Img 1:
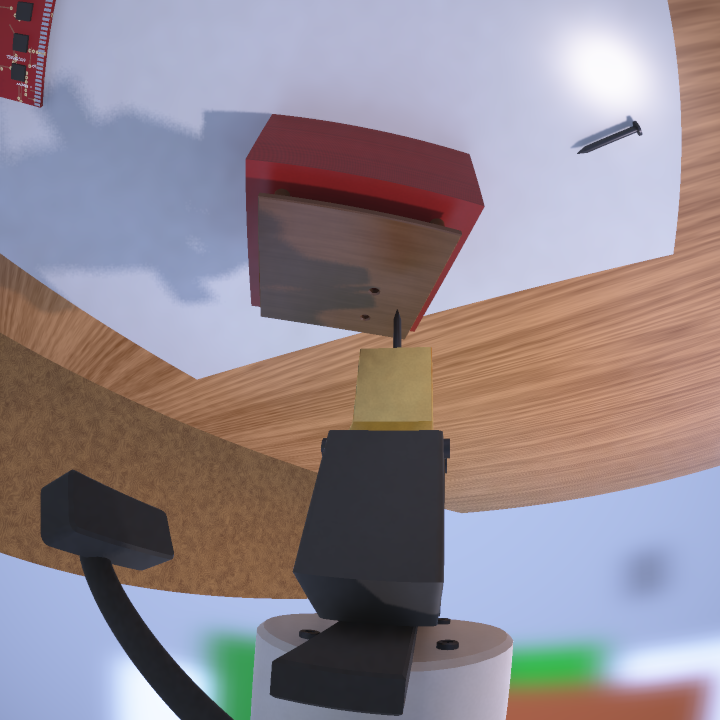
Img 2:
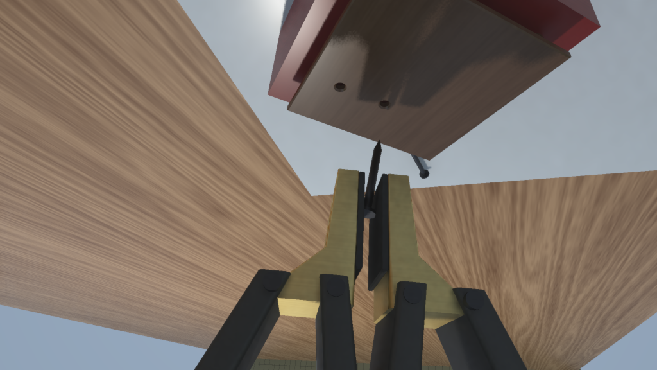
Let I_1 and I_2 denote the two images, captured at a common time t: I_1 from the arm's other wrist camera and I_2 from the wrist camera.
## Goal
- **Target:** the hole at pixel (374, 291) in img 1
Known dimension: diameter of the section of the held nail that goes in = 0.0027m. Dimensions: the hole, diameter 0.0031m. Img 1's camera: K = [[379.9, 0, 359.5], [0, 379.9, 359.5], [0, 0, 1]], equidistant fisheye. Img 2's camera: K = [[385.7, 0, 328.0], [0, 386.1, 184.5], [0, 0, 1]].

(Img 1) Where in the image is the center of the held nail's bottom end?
(397, 309)
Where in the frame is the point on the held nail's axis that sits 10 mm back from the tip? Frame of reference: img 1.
(397, 336)
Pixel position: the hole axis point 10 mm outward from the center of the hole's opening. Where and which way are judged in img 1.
(373, 314)
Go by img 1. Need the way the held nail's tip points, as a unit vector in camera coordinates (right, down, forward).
[0.04, -0.93, 0.37]
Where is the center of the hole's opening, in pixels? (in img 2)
(384, 104)
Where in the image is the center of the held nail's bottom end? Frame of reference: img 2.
(379, 140)
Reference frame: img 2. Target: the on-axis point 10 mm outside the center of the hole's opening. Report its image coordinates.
(384, 129)
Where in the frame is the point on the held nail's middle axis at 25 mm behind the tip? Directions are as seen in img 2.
(367, 205)
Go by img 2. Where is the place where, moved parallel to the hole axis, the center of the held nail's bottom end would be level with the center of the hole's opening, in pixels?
(379, 120)
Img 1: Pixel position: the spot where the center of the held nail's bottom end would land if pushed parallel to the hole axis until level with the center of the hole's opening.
(397, 290)
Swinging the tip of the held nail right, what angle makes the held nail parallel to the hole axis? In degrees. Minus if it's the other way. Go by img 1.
1
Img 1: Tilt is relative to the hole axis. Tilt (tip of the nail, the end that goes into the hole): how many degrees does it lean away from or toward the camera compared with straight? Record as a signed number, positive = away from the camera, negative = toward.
-8°
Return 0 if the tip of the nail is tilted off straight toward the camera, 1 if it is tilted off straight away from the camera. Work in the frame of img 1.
0
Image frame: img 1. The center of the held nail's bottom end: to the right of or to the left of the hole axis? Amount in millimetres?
Right, 8.1 mm
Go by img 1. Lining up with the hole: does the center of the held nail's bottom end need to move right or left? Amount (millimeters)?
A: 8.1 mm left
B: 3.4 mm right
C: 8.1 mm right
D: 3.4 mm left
A
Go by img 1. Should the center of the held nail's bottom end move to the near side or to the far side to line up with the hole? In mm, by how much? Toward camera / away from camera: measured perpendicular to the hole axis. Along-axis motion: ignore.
Far side, 1.1 mm
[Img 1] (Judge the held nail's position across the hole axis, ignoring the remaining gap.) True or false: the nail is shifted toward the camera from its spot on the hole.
True
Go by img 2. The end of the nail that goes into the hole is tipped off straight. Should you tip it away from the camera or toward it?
toward
